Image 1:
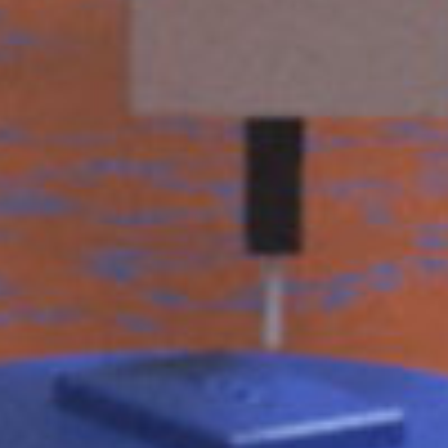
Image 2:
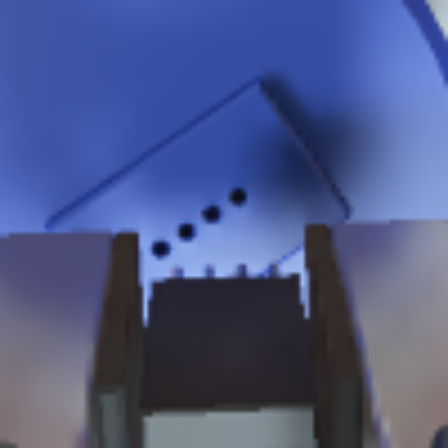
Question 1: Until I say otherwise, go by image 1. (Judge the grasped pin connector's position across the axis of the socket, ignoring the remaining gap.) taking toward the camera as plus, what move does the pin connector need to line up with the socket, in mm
+1.9 mm
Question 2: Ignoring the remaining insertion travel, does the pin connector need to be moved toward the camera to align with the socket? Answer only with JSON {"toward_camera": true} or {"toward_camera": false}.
{"toward_camera": true}
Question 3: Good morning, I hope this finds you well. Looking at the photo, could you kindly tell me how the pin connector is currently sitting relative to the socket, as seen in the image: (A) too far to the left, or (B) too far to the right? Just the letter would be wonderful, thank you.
B
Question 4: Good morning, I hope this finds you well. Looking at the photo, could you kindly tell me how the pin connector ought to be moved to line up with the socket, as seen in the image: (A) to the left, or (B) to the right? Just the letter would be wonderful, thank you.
A
